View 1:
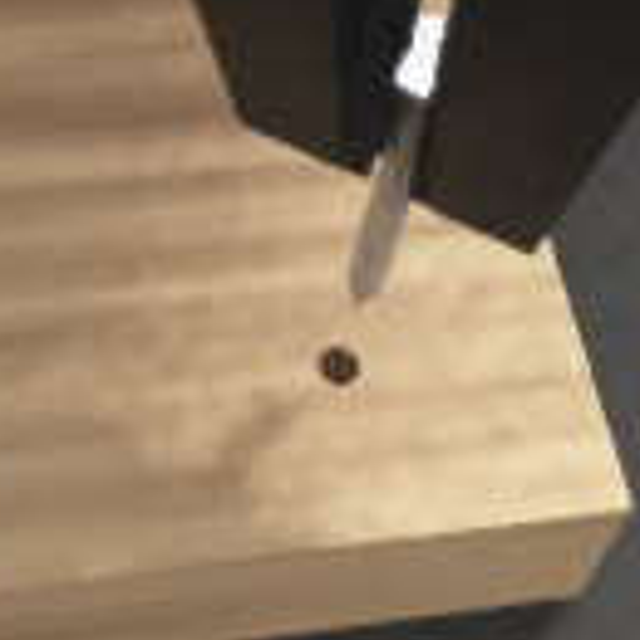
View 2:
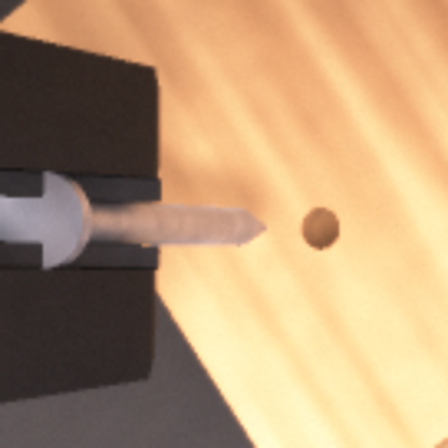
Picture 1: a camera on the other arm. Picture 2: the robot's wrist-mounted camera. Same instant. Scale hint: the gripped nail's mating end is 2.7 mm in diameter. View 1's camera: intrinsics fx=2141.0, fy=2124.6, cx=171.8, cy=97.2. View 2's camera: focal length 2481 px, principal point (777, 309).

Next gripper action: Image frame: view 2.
It's lined up and straight, so push it straight in.
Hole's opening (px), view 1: (338, 365)
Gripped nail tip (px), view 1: (357, 306)
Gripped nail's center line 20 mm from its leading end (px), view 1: (404, 153)
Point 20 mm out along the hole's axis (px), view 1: (380, 227)
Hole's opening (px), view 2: (320, 228)
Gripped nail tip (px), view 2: (264, 228)
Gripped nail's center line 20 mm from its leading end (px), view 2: (126, 223)
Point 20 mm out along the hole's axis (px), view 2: (195, 223)
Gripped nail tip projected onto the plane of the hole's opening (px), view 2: (319, 230)
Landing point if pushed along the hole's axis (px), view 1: (339, 367)
